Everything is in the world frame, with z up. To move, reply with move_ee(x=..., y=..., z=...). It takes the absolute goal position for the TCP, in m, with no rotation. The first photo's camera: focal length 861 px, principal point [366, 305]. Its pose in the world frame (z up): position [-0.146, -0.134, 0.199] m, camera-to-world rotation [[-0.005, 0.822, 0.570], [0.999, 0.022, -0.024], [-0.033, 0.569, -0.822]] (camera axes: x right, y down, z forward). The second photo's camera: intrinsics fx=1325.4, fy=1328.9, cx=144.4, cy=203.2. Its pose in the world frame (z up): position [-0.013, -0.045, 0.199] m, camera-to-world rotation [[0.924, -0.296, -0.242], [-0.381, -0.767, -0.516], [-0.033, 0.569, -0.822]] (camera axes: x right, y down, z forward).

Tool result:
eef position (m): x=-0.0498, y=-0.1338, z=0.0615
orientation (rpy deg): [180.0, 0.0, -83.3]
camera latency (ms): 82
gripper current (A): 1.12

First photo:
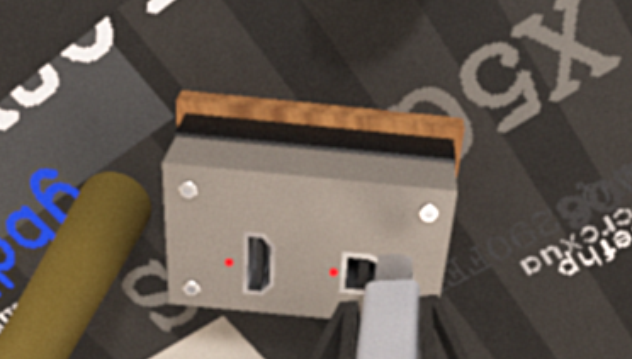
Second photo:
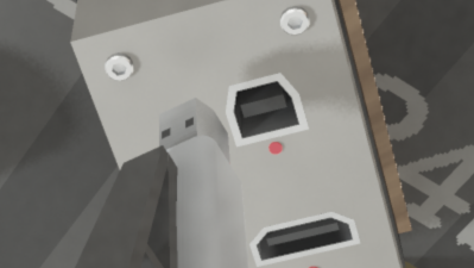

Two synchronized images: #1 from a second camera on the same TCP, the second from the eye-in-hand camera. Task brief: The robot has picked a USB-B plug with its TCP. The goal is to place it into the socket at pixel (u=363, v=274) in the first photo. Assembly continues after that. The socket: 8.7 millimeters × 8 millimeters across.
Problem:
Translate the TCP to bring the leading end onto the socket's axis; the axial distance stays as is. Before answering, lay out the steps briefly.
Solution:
Now at x=-0.0498, y=-0.1338, z=0.0615
Move by x=0.0085, y=-0.0075, z=0.0000
x: -0.0498 + 0.0085 = -0.0413
y: -0.1338 - 0.0075 = -0.1413
z: 0.0615 + 0.0000 = 0.0615
Answer: move_ee(x=-0.0413, y=-0.1413, z=0.0615)
